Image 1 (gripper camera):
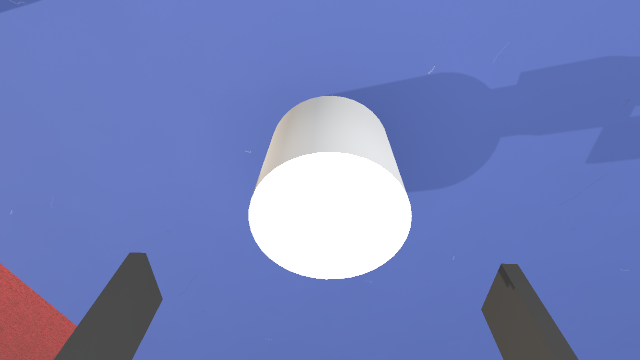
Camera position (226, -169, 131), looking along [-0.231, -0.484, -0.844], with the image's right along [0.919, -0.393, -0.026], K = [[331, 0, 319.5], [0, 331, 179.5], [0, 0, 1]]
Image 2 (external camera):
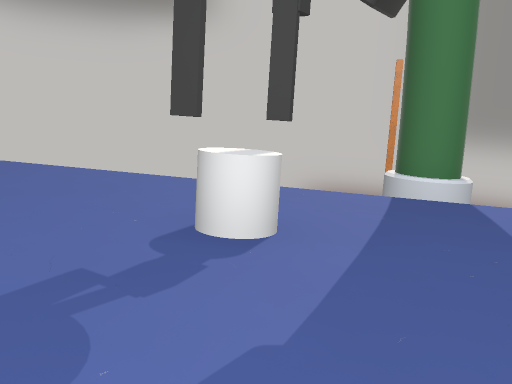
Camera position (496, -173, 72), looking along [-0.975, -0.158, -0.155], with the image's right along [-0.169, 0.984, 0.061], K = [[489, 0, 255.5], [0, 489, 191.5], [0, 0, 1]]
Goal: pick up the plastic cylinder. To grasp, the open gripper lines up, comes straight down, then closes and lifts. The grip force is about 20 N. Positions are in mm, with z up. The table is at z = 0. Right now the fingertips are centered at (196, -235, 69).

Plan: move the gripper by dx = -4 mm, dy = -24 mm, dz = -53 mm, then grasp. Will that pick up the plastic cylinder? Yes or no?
No

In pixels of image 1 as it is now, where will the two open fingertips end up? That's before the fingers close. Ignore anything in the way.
(234, 221) and (440, 227)

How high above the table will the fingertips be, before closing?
16 mm

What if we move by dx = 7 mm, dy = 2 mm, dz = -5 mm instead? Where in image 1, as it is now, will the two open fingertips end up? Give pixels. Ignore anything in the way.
(178, 253) and (506, 263)

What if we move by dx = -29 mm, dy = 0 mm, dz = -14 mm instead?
(102, 267) and (381, 275)
